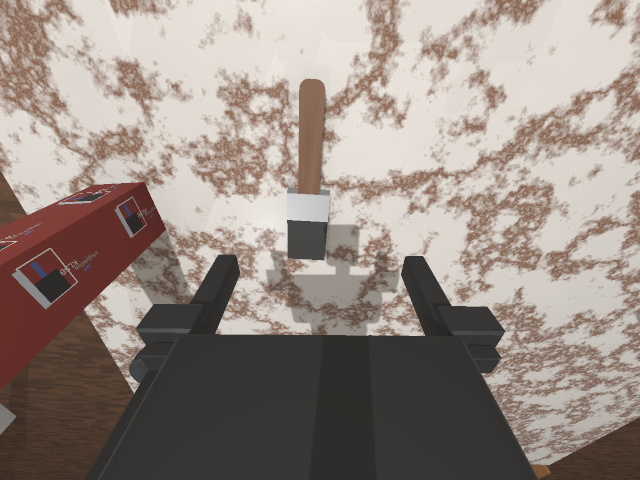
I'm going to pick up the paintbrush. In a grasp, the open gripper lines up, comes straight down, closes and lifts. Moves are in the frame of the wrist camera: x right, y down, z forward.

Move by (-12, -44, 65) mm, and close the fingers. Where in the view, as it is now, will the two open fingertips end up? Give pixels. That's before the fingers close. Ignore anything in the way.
(250, 203) and (361, 204)

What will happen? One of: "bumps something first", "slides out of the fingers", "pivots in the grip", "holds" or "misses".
misses

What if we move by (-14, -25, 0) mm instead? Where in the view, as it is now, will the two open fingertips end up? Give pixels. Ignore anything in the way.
(214, 219) and (376, 220)

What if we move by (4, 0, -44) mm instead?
(212, 273) and (448, 275)

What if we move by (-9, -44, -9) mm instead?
(217, 183) and (390, 184)

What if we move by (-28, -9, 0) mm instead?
(191, 248) and (353, 249)

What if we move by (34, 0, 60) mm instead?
(305, 256) and (418, 256)

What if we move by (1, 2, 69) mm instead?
(267, 257) and (376, 258)

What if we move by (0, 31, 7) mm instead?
(243, 312) and (397, 314)

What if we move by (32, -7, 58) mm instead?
(302, 248) and (417, 249)
